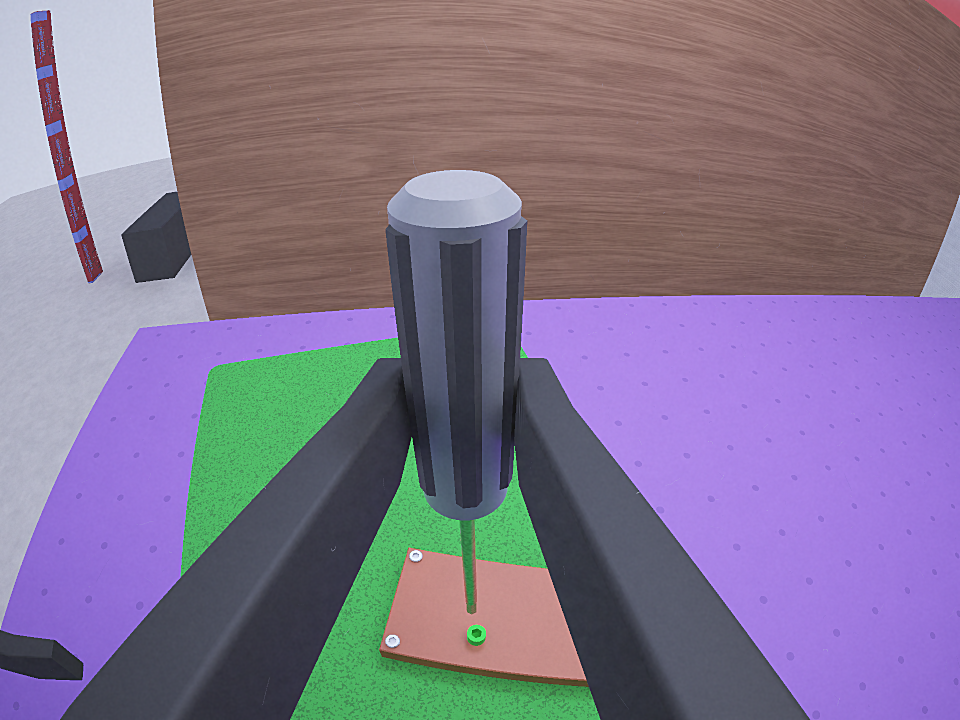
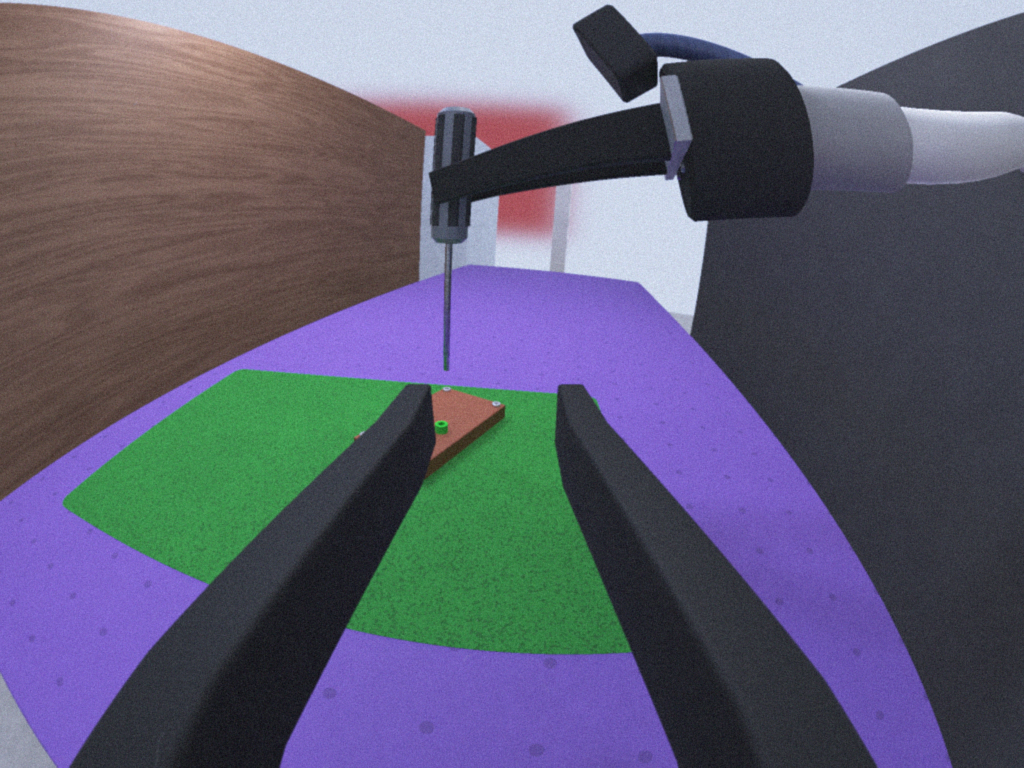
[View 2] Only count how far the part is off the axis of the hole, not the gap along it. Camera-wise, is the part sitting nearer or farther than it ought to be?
nearer

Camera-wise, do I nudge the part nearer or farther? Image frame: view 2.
farther

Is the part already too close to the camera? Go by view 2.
Yes

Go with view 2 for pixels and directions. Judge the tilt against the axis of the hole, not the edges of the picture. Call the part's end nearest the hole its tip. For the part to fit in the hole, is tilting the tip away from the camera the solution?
No

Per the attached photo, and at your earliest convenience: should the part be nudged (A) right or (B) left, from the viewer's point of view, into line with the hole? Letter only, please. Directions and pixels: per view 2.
B

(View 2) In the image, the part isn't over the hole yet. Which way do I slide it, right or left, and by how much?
Left, 3.5 mm
